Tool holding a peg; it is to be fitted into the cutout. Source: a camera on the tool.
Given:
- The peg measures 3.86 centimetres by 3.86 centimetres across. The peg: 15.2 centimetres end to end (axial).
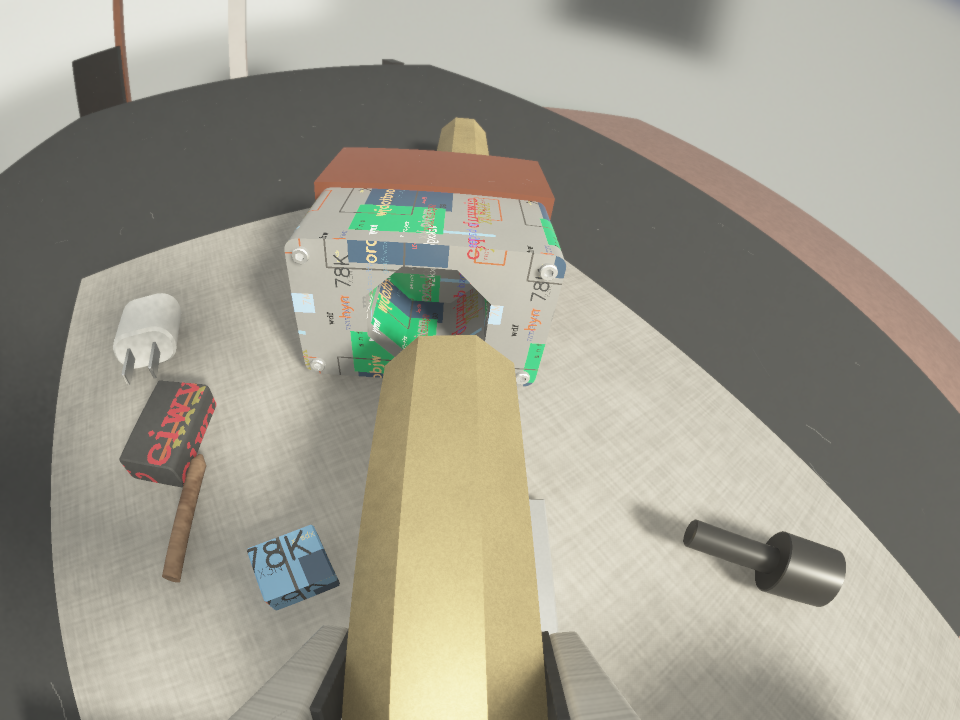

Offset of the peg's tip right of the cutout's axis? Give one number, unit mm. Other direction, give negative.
9
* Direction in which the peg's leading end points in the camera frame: [-0.03, -0.69, 0.73]

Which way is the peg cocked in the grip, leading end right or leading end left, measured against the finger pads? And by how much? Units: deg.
Left, 1 deg
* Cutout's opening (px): (426, 320)
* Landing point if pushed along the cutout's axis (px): (451, 338)

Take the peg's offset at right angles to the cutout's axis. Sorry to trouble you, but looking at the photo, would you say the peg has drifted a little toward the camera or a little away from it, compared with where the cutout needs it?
away
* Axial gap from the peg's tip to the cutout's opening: 20 mm
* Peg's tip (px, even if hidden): (450, 380)
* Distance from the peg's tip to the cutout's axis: 12 mm
